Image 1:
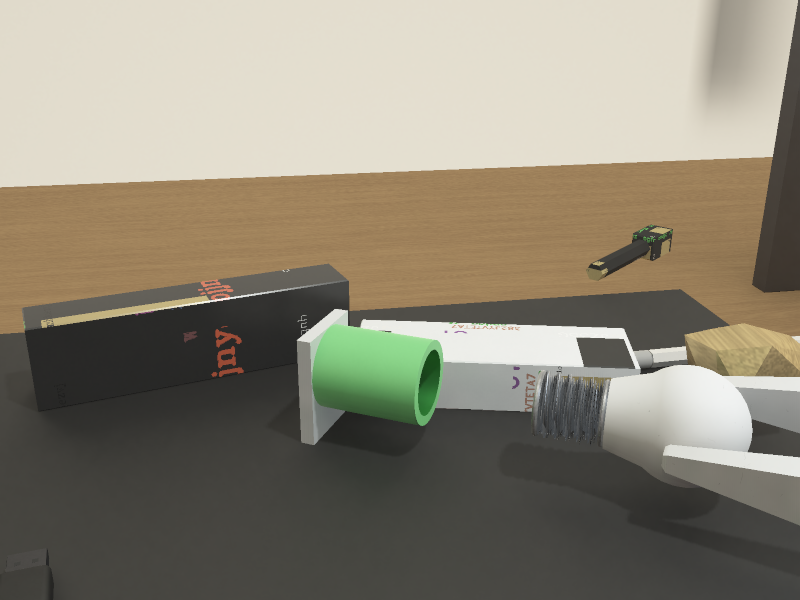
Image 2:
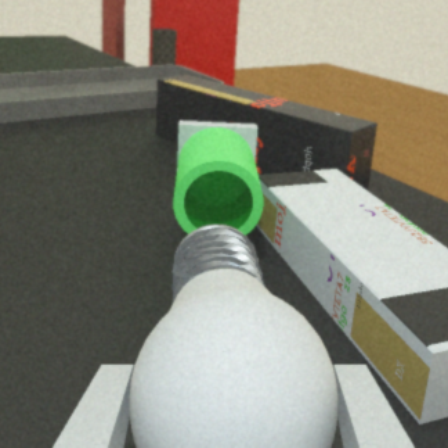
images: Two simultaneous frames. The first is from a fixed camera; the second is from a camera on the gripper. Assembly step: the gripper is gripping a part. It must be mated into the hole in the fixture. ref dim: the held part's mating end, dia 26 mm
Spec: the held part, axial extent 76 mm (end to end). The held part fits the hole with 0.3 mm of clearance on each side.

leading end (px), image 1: (536, 402)
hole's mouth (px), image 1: (429, 382)
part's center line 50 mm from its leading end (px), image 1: (675, 424)
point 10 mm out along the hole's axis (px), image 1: (453, 387)
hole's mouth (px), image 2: (218, 203)
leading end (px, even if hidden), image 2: (214, 260)
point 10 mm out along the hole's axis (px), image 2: (219, 214)
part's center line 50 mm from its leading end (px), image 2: (231, 381)
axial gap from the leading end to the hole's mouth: 43.6 mm
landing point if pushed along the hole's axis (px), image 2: (212, 200)
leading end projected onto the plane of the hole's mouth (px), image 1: (427, 383)
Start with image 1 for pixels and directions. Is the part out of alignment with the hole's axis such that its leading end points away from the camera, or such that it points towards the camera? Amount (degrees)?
towards, 3.0°
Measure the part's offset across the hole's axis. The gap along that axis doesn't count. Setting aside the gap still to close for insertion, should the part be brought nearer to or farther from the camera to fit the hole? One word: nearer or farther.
farther
